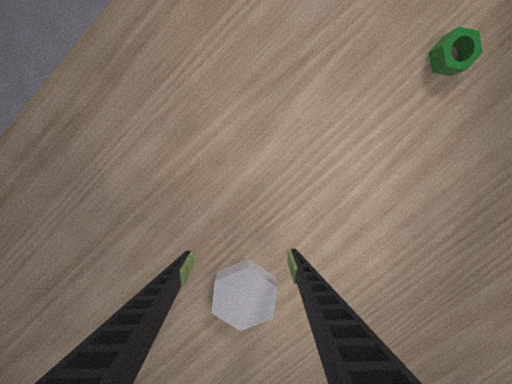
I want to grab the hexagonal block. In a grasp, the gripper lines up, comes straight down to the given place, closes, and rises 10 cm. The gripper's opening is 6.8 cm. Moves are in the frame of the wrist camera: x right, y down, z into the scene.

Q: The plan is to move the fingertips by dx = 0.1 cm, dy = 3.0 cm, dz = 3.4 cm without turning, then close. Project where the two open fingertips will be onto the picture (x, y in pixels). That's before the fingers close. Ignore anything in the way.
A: [206, 279] and [282, 277]

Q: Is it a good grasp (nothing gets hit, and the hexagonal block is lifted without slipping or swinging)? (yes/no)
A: yes

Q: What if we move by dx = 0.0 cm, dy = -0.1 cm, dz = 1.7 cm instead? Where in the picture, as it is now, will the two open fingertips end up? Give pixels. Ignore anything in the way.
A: [200, 250] and [284, 248]

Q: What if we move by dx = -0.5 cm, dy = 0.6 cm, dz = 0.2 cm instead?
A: [188, 264] and [280, 262]

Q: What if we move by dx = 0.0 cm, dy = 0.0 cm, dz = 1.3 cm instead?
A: [199, 252] and [284, 250]

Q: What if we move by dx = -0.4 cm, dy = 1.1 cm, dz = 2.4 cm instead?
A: [197, 262] and [278, 260]
